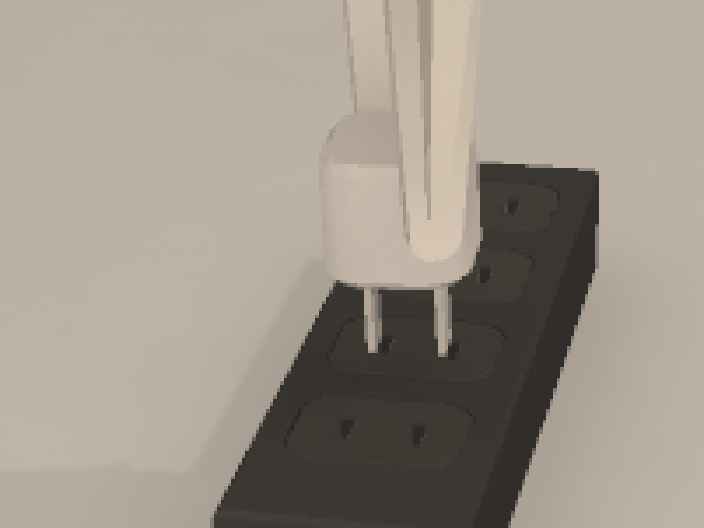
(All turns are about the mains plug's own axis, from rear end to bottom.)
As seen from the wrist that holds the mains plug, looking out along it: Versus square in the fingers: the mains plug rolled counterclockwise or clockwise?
Clockwise
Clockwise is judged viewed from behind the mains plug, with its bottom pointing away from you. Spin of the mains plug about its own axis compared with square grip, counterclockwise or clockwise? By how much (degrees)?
Clockwise, 24°
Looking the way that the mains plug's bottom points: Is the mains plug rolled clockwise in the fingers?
Yes
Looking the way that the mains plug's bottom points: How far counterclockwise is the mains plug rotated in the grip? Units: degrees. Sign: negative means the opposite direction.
-24
